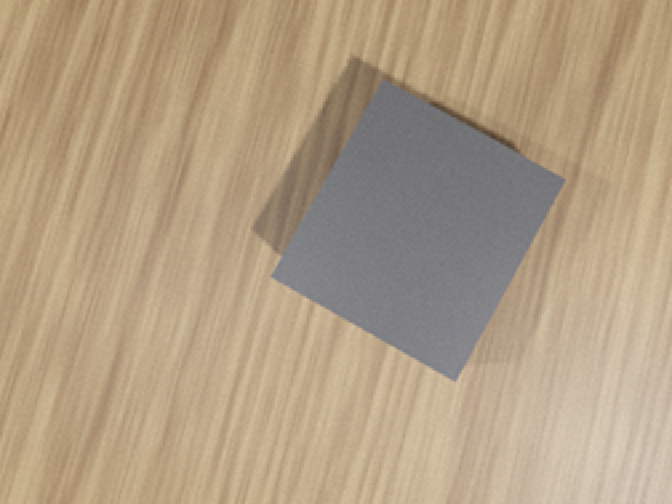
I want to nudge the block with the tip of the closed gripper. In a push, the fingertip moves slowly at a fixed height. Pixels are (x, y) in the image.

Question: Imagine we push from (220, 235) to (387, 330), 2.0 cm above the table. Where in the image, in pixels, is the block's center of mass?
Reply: (423, 232)

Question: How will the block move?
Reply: It slides, and turns counterclockwise by about 55° (seen from above).
